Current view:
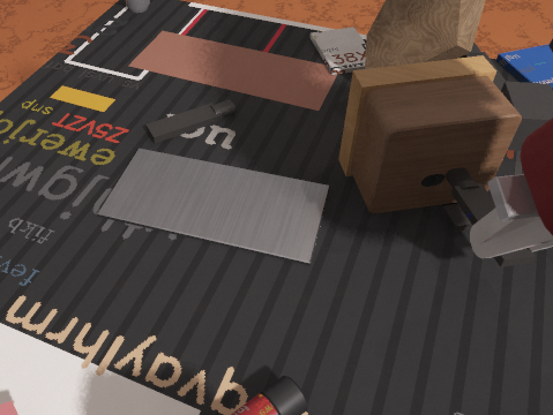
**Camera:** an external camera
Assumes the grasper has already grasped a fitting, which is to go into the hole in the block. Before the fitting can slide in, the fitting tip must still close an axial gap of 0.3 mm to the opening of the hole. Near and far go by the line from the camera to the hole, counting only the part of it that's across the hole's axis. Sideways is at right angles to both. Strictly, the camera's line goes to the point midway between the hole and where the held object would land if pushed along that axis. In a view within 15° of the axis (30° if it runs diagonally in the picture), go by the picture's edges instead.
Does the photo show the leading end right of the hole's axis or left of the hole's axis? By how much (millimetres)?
Right, 11.4 mm
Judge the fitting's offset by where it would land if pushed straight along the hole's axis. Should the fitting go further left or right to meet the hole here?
left
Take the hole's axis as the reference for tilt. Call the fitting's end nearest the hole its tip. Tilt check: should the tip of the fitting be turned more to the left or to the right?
right
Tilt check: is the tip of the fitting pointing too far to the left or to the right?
left
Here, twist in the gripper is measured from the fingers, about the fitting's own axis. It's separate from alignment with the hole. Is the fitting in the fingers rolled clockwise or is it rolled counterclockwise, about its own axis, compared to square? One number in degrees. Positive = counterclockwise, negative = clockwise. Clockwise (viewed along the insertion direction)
0
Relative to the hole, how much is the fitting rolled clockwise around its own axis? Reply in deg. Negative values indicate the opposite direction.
3
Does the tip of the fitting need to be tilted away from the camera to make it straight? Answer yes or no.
no
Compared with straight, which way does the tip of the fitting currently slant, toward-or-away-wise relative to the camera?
Away from the camera
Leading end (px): (455, 173)
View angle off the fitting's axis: 52°
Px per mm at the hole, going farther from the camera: 1.1
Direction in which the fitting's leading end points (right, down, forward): [-0.16, -0.68, 0.71]
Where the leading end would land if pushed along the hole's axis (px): (455, 172)
